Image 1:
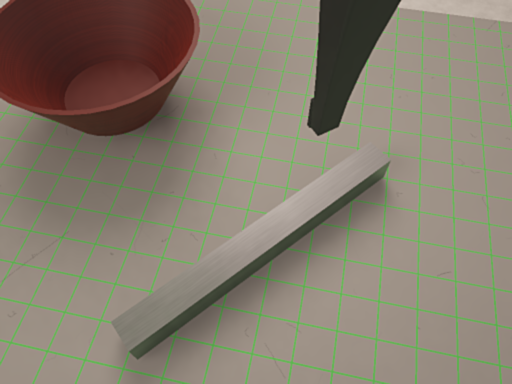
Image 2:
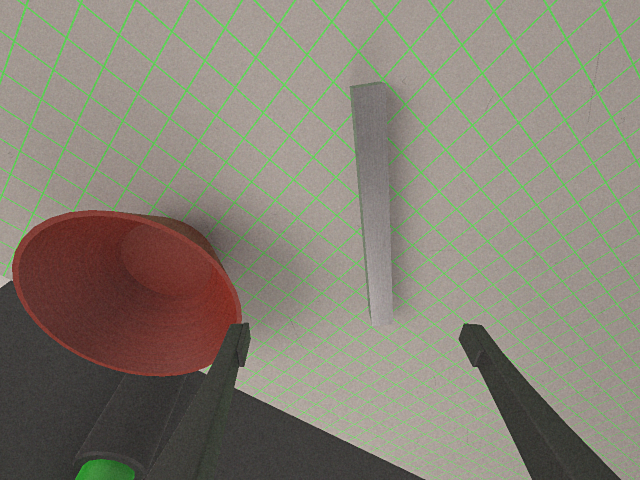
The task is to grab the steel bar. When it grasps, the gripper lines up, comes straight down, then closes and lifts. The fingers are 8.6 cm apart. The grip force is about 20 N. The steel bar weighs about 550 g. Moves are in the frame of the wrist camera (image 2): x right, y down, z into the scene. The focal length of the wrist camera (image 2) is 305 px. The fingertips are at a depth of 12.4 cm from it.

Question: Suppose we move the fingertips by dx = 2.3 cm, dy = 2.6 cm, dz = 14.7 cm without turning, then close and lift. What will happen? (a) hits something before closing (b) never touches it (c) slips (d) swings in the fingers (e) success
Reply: d

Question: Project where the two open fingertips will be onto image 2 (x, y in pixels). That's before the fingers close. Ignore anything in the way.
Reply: (314, 310) and (410, 310)

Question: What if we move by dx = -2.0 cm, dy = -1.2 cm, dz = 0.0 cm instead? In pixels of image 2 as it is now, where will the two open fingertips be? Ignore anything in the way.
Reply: (199, 299) and (411, 301)

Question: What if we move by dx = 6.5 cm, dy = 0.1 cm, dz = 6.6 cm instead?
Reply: (379, 300) and (515, 301)

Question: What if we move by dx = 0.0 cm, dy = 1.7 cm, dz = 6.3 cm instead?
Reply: (273, 326) and (413, 327)

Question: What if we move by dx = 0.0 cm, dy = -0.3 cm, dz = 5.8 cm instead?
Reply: (272, 295) and (416, 296)

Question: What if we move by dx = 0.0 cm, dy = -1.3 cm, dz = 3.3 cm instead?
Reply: (265, 284) and (430, 285)

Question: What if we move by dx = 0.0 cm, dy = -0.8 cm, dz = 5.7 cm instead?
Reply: (272, 287) and (416, 288)

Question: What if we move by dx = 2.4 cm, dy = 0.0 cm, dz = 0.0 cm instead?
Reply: (309, 330) and (519, 330)

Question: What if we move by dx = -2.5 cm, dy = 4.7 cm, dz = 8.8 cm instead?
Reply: (243, 360) and (367, 360)
